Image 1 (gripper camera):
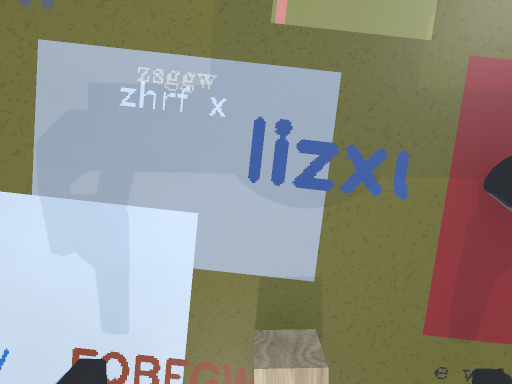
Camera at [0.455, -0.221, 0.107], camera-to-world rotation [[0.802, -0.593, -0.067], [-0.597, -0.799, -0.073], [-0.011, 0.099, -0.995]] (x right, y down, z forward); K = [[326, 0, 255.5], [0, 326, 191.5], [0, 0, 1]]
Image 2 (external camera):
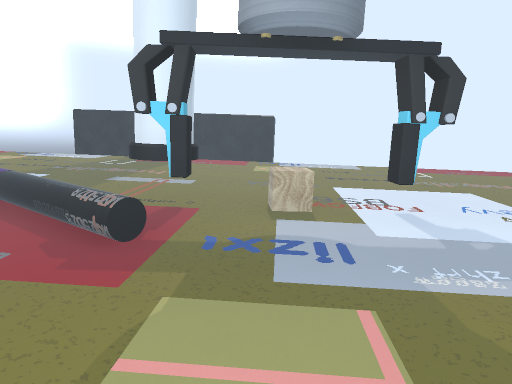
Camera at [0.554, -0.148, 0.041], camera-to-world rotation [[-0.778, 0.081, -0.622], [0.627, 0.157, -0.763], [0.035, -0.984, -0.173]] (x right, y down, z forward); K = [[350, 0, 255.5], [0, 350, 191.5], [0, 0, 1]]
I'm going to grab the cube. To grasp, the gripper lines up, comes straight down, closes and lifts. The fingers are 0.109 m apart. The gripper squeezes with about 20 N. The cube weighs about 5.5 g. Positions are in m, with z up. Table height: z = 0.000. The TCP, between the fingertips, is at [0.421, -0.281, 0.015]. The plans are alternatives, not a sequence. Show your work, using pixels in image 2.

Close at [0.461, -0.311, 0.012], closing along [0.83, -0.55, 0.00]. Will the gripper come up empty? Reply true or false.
Open fingertips: [92, 180] and [299, 185]
Their height above the table: 0.012 m
Way in: a finger hits the cube at [299, 167].
Answer: true

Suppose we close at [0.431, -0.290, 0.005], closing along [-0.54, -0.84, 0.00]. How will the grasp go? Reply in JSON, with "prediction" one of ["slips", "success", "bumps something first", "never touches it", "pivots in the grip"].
Open fingertips: [255, 181] and [286, 222]
Their height above the table: 0.005 m
Way in: clear.
The fingers overlap it by 0.016 m from their tips.
Width at the pads: 0.020 m
Once gripped, the pads press on it head-on.
Weight: about 5.5 g
Center of mass: [289, 188], 0.010 m horizontally from the middle of where it's gripped
The pads can hold that.
Answer: {"prediction": "success"}

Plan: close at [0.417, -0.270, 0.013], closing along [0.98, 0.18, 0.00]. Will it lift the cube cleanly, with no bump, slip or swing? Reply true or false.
Open fingertips: [239, 198] and [357, 177]
Their height above the table: 0.013 m
Way in: clear.
The fingers overlap it by 0.008 m from their tips.
They meet a corner or a slope.
That's too steep for friction to hold.
Answer: false

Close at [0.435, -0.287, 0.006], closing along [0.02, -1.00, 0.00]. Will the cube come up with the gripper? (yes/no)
Open fingertips: [208, 183] and [351, 218]
Their height above the table: 0.006 m
Way in: clear.
The fingers overlap it by 0.015 m from their tips.
They meet a corner or a slope.
That's too steep for friction to hold.
Answer: no

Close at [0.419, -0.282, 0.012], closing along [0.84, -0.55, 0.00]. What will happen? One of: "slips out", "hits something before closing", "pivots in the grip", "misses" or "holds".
Open fingertips: [191, 183] and [388, 187]
Their height above the table: 0.012 m
Way in: clear.
The fingers overlap it by 0.009 m from their tips.
Width at the pads: 0.020 m
Once gripped, the pads press on it head-on.
Weight: about 5.5 g
Center of mass: [289, 188], 0.001 m horizontally from the middle of where it's gripped
The pads can hold that.
Answer: holds

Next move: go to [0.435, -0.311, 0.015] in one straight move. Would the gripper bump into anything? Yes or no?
Path of the gripper's tip: [291, 179] to [237, 173]
Height above the table: 0.015 m to 0.015 m
Nothing is in the way.
Answer: No

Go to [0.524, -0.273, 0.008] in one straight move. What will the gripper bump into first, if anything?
Path of the gripper's tip: [291, 179] to [91, 221]
Height above the table: 0.015 m to 0.008 m
After 0.043 m, a finger hits the marker at [81, 189].
Answer: The marker

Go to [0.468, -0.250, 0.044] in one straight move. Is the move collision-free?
Path of the gripper's tip: [291, 179] to [265, 122]
Height above the table: 0.015 m to 0.044 m
Nothing is in the way.
Answer: Yes
